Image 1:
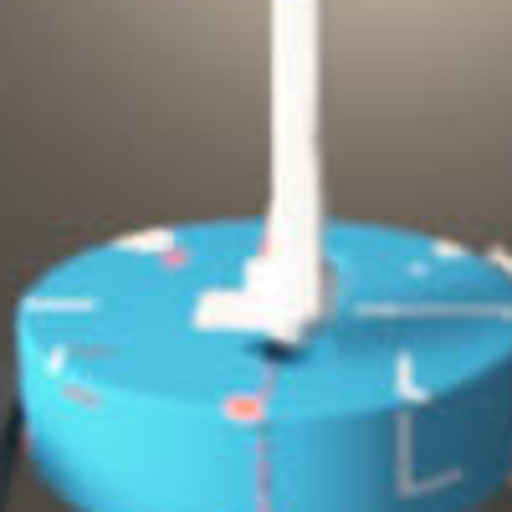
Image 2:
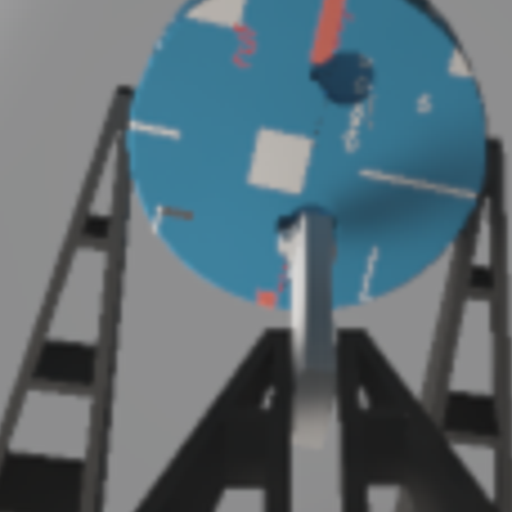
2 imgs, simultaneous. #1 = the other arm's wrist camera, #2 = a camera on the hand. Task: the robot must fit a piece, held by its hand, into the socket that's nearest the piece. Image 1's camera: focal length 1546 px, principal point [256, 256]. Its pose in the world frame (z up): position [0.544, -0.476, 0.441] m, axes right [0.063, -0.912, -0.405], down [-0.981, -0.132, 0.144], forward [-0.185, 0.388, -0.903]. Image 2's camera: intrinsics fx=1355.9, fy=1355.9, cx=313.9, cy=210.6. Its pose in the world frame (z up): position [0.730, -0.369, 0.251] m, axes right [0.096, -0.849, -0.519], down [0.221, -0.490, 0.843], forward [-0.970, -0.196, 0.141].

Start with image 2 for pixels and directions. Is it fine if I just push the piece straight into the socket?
Yes. It's lined up and straight, so slide it straight in.
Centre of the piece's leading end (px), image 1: [299, 335]
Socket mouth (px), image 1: [299, 349]
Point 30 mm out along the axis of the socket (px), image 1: [299, 83]
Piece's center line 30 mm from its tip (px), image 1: [300, 67]
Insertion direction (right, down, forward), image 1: [0.01, 0.94, 0.34]
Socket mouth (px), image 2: [311, 230]
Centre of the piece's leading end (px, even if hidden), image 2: [311, 233]
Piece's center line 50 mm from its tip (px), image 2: [311, 373]
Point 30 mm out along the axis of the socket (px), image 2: [311, 305]
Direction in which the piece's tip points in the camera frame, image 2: [0.00, -0.37, 0.93]
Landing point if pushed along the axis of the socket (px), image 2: [311, 230]
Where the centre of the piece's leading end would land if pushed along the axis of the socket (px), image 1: [299, 349]
